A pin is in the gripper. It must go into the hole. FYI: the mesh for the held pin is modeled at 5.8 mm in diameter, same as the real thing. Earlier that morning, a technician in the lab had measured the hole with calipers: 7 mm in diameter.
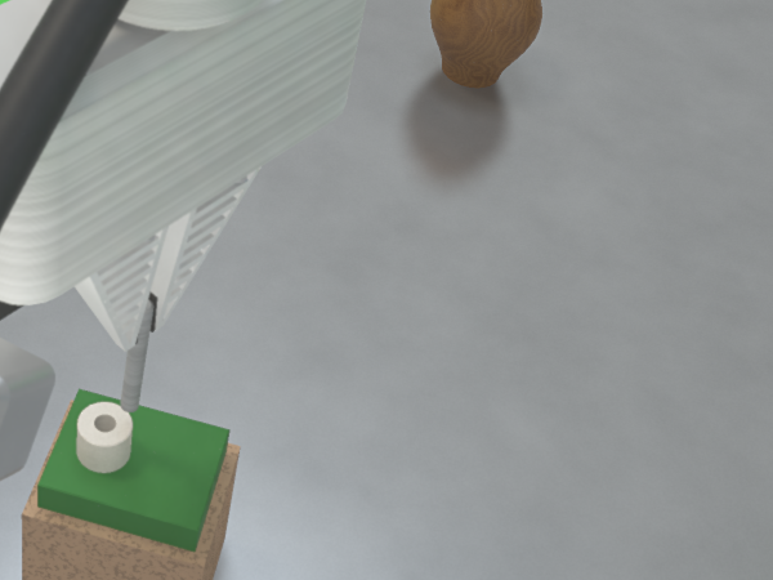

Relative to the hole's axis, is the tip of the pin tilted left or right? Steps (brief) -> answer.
Tip at (129, 406)
30 mm back along its center line: (137, 346)
If it were straight, that would be at (134, 343)
The difference has a component of 4.0 px right
At about 3.36 px/mm, that's 4.0 / 3.36 = 1.2 mm
Its top leans asin(1.2 / 30) = 2° that way, so its tip points left
So: left

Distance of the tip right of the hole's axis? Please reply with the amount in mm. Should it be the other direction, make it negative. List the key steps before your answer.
Tip at (129, 406), hole at (105, 423)
Gap along the axis ≈ 6.5 mm
Pushed straight in, it lands at (128, 419)
Its miss has a component of 22.7 px right
Scale that way ≈ 3.18 px/mm
Offset = 22.7 / 3.18 = 7.1 mm
So: 7.1

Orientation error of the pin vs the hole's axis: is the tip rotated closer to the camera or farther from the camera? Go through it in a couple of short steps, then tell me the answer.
If it were straight, the pin would be seen about 38° from end-on
It's seen about 36° from end-on
Its top leans 38 - 36 = 2° closer to the camera, so its tip points farther from the camera
So: farther

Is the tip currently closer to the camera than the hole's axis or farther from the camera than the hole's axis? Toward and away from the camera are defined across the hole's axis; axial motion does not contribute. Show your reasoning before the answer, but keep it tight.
Tip at (129, 406), hole at (105, 423)
Gap along the axis ≈ 6.5 mm
Pushed straight in, it lands at (128, 419)
Its miss has a component of 5.4 px farther from the camera
Scale that way ≈ 2.56 px/mm
Offset = 5.4 / 2.56 = 2.1 mm
So: farther

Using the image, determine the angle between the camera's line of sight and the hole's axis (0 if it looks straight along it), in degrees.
37°

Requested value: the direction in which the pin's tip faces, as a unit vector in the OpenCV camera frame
[-0.10, 0.72, 0.69]
